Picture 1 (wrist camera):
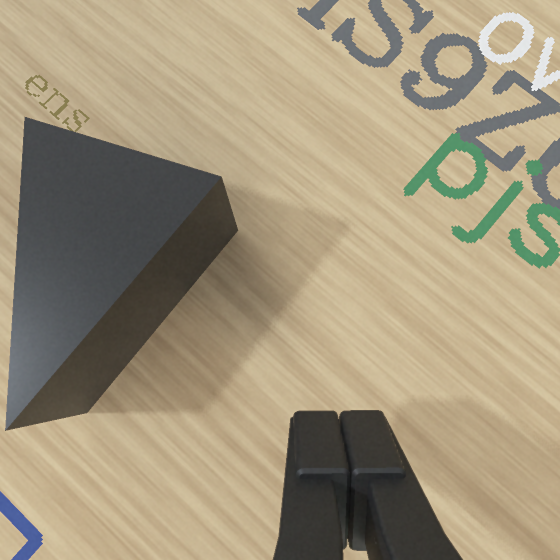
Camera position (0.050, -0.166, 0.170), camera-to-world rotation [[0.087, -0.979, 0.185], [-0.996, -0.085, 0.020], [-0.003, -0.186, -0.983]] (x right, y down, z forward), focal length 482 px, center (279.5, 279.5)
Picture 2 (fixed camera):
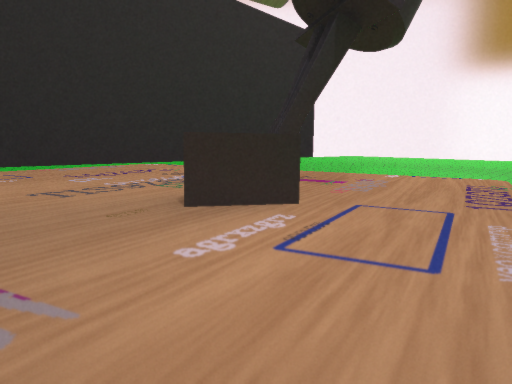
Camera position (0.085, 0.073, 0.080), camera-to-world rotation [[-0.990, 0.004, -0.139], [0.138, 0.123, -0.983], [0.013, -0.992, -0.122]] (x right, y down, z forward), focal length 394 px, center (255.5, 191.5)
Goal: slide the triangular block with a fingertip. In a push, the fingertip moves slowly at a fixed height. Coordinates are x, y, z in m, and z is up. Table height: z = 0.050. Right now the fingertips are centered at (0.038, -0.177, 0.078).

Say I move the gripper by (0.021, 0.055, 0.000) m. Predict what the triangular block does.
It slides, and turns clockwise by about 40° (seen from above).

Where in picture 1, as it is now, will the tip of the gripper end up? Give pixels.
(58, 303)

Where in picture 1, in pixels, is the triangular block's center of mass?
(117, 256)

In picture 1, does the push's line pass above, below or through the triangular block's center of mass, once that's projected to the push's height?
Below it

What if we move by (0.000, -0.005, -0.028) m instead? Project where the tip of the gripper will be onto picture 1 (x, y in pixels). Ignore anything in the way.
(346, 429)
